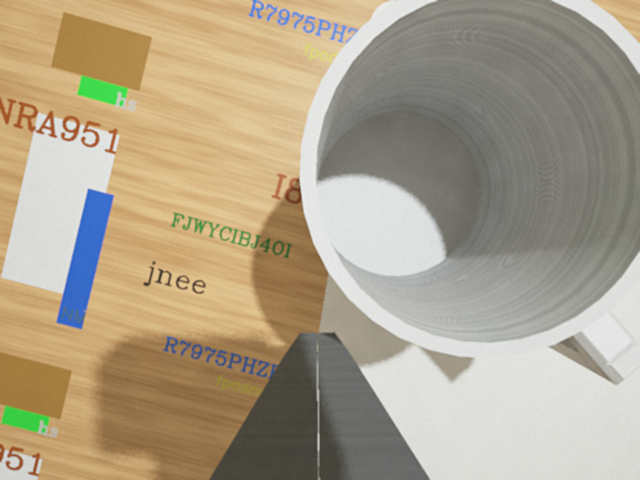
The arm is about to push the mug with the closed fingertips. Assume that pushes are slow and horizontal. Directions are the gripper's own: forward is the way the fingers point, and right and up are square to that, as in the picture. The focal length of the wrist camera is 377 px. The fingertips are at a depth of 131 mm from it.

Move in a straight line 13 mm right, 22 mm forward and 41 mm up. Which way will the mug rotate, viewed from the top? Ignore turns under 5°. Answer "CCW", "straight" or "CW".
CW

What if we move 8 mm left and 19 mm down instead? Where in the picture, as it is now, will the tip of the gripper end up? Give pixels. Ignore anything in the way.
[297, 378]

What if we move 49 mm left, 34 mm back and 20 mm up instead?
[115, 396]

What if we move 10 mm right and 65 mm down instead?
[341, 446]
